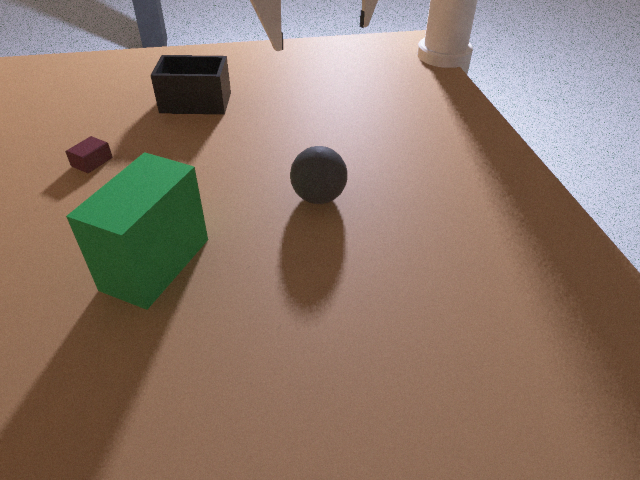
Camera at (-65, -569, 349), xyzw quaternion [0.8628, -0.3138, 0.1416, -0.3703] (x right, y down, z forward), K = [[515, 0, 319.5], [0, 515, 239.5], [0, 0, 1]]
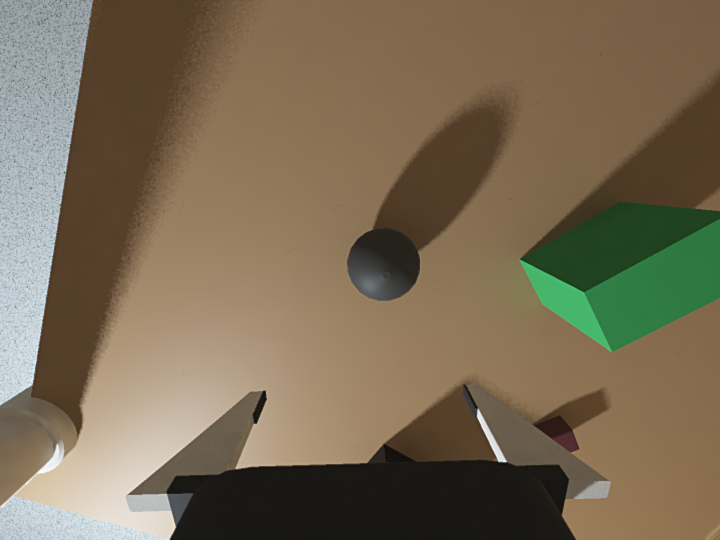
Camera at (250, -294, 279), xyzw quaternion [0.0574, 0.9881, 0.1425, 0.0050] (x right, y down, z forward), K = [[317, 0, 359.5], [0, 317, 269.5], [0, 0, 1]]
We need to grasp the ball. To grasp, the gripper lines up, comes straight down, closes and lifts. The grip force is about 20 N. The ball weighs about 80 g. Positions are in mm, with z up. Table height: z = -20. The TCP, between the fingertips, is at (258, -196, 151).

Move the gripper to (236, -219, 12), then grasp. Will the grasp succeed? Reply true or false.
true
